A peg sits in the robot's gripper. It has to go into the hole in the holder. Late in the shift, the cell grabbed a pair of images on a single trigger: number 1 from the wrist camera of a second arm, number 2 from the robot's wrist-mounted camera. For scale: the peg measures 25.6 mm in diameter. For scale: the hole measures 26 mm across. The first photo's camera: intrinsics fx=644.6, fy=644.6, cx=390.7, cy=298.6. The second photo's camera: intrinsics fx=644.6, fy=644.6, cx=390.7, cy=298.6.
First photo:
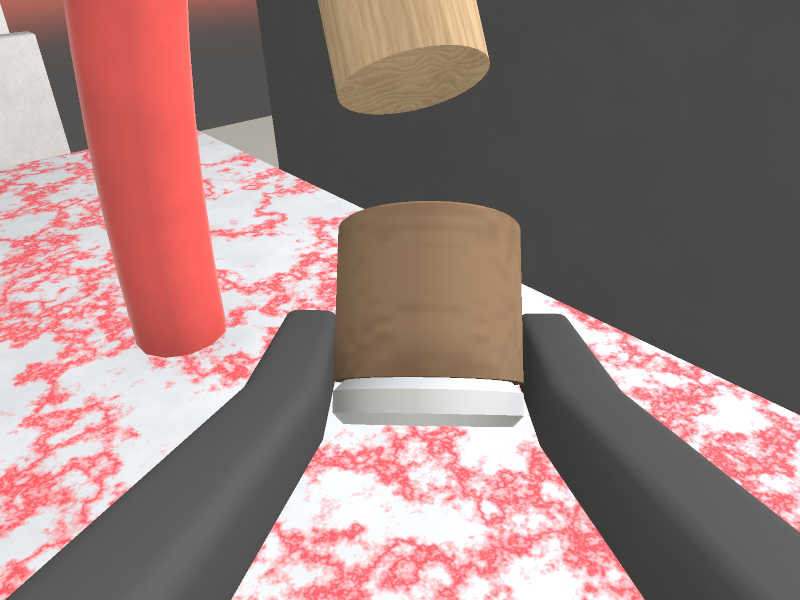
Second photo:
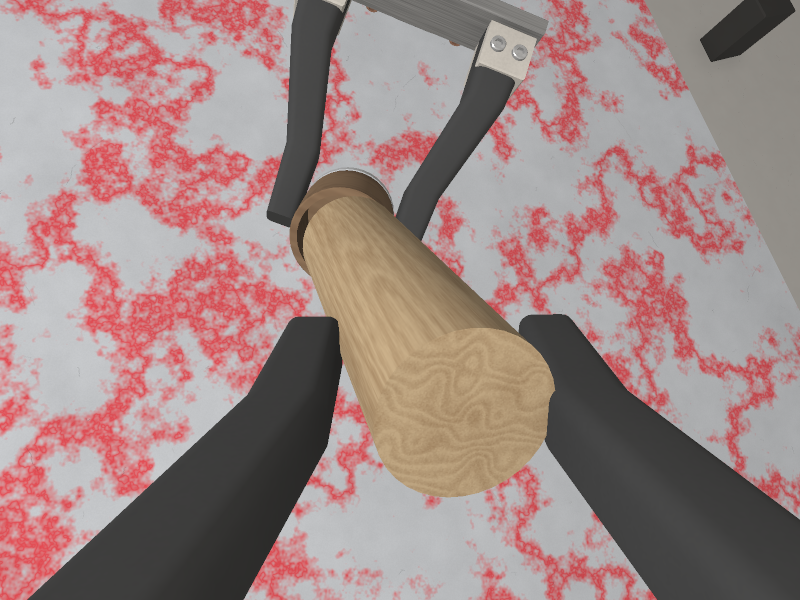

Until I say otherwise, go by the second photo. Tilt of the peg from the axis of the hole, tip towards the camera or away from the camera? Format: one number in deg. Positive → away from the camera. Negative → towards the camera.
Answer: 6
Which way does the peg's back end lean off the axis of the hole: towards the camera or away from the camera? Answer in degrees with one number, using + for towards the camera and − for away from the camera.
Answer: 6
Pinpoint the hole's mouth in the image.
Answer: (341, 238)
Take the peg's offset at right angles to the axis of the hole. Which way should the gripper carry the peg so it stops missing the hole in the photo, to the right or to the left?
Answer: It should carry it to the left.
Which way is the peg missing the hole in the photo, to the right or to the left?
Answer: It's missing it to the right.
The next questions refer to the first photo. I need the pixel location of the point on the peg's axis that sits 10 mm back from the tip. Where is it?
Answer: (401, 25)
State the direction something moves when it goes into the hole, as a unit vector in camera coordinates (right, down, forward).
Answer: [-0.02, 0.98, -0.18]
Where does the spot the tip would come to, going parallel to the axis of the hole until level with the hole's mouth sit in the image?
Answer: (411, 217)
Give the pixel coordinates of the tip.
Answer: (413, 83)
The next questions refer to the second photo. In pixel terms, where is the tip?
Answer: (352, 245)
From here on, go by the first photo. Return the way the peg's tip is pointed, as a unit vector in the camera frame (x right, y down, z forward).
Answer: [0.20, 0.98, -0.06]
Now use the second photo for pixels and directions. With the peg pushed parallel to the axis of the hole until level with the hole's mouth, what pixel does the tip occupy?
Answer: (358, 221)
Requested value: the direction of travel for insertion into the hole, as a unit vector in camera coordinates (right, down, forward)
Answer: [0.01, -0.38, 0.93]
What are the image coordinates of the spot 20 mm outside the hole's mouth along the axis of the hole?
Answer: (334, 260)
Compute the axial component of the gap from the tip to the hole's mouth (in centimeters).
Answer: 2.31 cm
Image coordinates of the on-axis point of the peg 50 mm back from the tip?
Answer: (399, 315)
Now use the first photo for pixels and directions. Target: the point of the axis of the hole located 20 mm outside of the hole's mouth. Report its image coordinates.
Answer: (429, 119)
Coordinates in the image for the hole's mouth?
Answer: (428, 229)
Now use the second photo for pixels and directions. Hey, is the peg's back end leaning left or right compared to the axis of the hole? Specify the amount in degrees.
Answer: Right, 13°
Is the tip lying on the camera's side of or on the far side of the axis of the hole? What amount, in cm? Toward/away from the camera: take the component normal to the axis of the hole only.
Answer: Camera's side, 0.65 cm
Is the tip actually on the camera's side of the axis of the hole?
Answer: Yes
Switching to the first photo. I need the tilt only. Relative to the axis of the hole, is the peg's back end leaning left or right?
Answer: Left
